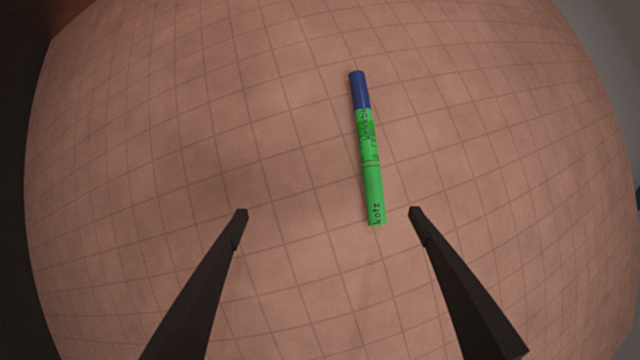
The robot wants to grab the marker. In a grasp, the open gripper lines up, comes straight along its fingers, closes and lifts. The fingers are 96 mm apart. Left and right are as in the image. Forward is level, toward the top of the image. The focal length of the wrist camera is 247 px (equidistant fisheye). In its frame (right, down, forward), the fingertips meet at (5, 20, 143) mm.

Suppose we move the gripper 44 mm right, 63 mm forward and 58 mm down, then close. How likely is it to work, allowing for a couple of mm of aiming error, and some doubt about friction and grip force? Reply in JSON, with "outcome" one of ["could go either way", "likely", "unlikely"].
{"outcome": "likely"}

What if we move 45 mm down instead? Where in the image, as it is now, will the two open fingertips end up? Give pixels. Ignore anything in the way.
(265, 214) and (388, 212)

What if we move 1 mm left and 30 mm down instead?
(259, 214) and (393, 212)
